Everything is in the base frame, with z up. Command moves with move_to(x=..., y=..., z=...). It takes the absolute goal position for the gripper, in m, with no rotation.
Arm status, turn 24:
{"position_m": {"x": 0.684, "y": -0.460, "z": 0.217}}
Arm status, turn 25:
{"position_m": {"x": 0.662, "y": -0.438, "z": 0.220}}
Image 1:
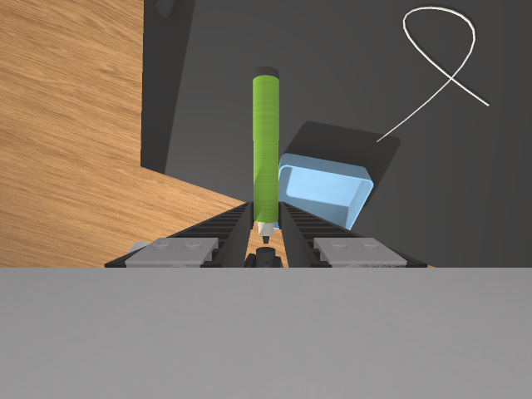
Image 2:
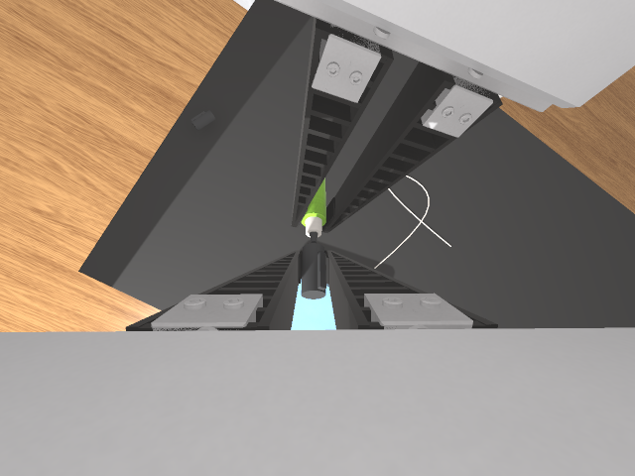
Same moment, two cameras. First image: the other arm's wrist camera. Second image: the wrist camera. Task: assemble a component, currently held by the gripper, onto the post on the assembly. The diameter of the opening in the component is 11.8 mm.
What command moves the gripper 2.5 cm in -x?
move_to(x=0.637, y=-0.438, z=0.220)
